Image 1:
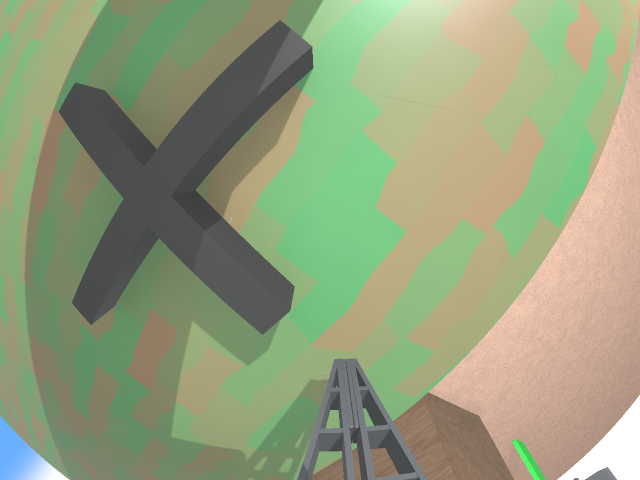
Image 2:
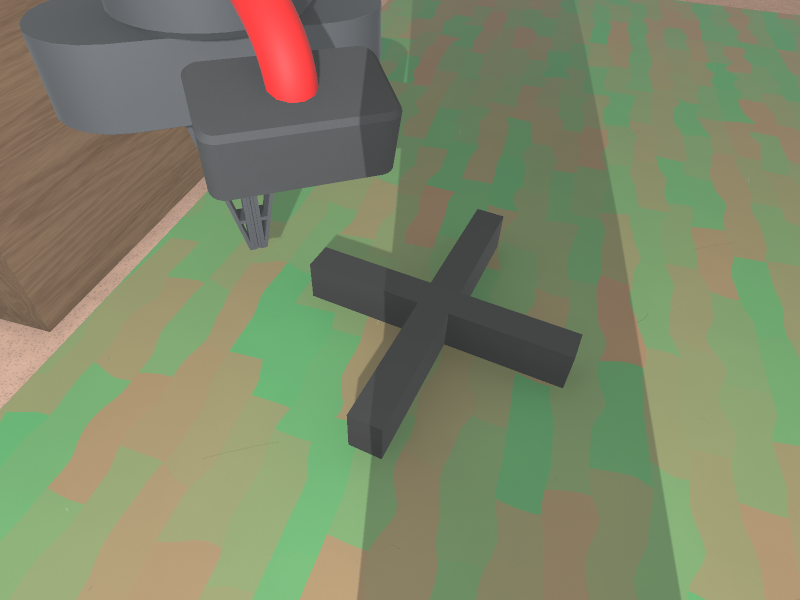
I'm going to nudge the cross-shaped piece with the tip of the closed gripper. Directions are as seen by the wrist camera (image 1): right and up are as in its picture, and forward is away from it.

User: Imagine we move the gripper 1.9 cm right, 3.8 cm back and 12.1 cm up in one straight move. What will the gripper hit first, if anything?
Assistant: Nothing

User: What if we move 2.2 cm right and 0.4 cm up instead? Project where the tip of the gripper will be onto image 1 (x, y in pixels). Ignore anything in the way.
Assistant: (399, 357)

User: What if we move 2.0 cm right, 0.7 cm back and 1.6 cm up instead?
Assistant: (400, 333)

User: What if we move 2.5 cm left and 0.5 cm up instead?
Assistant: (281, 356)

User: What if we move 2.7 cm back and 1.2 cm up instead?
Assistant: (353, 371)

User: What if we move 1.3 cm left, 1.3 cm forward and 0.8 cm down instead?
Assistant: (312, 371)
